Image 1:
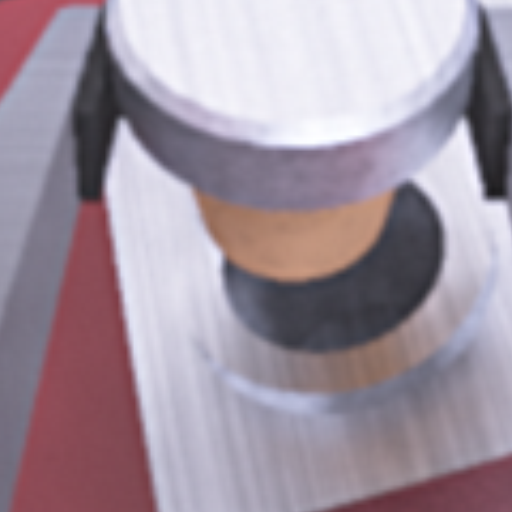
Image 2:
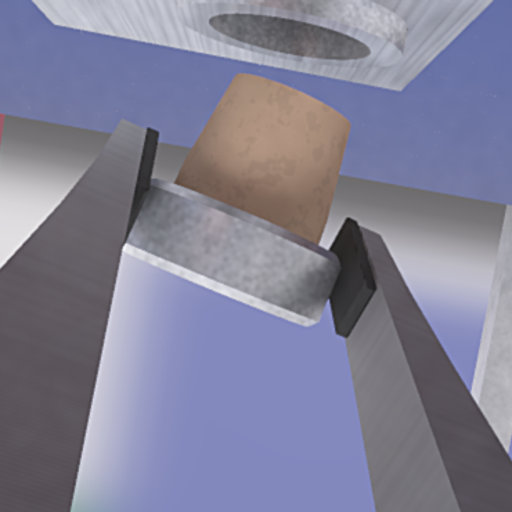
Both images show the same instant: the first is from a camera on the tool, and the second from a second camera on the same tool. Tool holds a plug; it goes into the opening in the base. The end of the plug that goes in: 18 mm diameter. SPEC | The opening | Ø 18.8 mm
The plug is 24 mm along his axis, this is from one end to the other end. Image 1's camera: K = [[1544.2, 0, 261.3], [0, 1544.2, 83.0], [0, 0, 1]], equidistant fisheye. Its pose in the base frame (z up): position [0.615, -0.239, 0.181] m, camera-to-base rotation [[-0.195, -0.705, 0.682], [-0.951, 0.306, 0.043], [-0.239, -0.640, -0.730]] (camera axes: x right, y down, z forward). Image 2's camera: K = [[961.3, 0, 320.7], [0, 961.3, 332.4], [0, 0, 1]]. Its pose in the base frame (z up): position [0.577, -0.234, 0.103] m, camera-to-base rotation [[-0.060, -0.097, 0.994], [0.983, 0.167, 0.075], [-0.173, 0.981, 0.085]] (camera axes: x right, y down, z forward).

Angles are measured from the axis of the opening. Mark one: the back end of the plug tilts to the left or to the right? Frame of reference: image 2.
left

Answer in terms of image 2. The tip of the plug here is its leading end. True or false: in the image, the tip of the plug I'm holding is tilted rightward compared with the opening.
True

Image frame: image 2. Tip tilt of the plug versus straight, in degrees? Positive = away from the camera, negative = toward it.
+2°

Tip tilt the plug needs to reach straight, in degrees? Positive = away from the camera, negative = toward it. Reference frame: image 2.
-2°

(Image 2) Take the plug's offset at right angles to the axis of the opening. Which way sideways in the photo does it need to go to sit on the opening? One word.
left

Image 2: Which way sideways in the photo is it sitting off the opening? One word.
right

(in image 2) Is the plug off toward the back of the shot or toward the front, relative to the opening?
Toward the back

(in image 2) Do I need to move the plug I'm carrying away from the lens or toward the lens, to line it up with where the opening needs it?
I need to move it toward the lens.
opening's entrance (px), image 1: (332, 253)
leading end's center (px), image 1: (292, 202)
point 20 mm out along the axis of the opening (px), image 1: (275, 97)
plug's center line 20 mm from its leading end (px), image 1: (292, 26)
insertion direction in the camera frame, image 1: [0.24, 0.64, 0.73]
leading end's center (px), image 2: (293, 101)
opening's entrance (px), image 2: (290, 38)
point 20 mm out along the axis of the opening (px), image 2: (260, 211)
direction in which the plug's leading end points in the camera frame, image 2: [0.38, -0.92, -0.02]
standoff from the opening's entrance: 7 mm
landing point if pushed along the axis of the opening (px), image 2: (303, 42)
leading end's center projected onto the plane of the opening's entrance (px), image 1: (311, 251)

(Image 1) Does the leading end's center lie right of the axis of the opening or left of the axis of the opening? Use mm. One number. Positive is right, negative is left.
-2

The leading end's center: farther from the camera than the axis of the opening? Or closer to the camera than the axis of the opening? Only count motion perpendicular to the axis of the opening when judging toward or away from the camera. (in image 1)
farther
